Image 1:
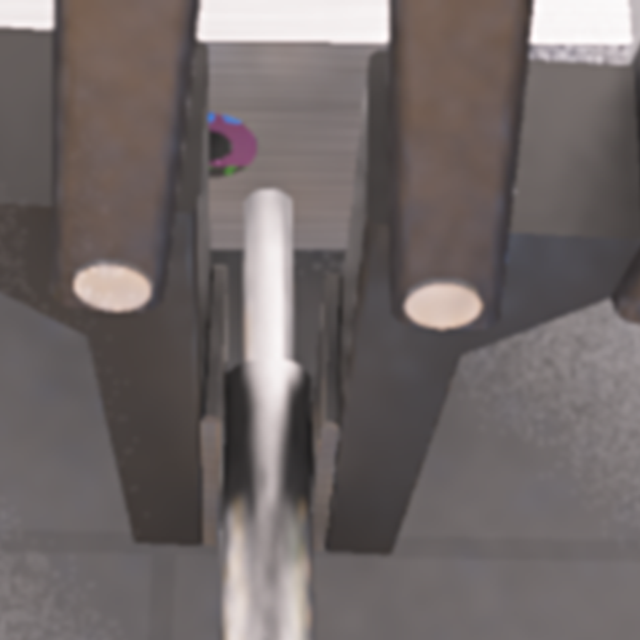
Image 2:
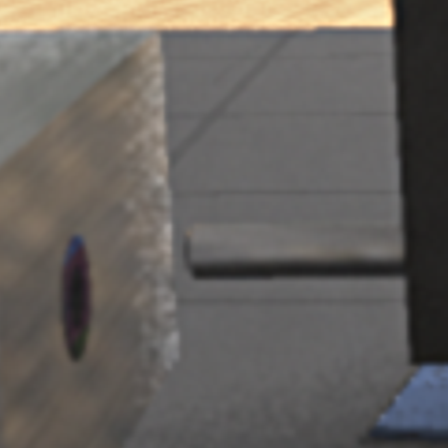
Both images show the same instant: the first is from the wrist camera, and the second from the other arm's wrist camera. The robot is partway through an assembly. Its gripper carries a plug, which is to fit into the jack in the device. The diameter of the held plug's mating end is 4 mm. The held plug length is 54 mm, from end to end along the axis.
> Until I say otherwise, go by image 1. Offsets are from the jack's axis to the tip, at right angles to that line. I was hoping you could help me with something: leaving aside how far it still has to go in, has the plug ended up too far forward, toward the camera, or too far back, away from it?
forward
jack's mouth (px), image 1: [206, 146]
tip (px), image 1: [268, 198]
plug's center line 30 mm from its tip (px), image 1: [267, 515]
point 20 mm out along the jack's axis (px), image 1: [202, 343]
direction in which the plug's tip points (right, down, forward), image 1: [-0.02, -0.92, 0.39]
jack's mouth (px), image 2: [76, 298]
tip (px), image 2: [187, 252]
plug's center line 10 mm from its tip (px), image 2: [327, 250]
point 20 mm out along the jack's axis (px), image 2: [365, 294]
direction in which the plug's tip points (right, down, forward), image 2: [-1.00, 0.01, -0.01]
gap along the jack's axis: 6.8 mm
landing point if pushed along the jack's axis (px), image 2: [91, 253]
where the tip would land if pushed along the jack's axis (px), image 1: [268, 133]
